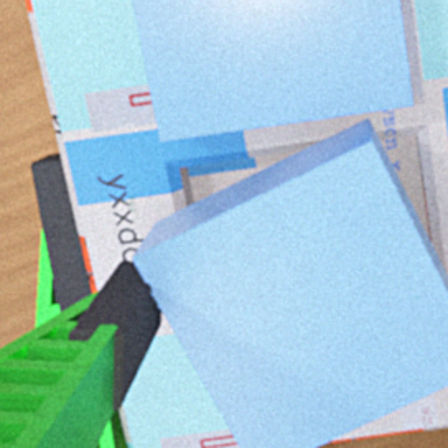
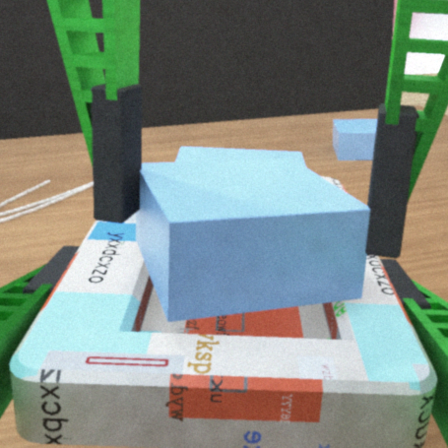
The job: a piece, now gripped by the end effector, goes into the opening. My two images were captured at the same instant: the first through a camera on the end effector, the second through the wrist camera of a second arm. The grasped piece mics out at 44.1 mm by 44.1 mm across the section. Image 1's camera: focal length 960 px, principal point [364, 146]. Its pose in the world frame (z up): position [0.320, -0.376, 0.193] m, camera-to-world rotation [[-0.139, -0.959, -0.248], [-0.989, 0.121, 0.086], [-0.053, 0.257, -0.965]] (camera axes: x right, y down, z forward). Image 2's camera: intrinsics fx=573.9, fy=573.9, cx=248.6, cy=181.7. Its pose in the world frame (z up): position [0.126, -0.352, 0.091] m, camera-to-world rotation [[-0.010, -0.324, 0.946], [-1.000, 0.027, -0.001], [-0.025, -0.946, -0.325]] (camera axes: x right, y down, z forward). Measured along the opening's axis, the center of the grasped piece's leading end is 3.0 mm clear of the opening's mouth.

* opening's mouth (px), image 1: [316, 266]
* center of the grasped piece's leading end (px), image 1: [315, 271]
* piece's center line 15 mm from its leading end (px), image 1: [313, 300]
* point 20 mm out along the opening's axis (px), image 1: [313, 310]
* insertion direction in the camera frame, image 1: [-0.02, -0.25, 0.97]
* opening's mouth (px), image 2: [238, 278]
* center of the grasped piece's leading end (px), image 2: [238, 267]
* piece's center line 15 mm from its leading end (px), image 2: [241, 209]
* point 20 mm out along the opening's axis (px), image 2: [241, 203]
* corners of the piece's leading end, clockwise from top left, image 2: [135, 240], [286, 229], [361, 299], [167, 322]
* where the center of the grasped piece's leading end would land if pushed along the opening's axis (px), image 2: [238, 277]
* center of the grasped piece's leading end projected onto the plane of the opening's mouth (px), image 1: [316, 265]
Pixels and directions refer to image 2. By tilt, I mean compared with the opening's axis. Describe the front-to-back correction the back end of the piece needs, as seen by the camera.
Leaning toward the camera
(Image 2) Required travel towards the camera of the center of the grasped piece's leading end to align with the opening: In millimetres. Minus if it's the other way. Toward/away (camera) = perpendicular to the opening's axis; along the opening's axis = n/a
+0.1
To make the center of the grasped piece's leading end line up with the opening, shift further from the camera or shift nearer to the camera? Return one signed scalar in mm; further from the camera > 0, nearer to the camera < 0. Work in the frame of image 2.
-0.1
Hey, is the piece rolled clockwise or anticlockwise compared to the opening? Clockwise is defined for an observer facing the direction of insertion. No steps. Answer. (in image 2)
anticlockwise
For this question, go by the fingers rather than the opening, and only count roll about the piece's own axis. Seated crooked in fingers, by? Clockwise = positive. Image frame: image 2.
-30°
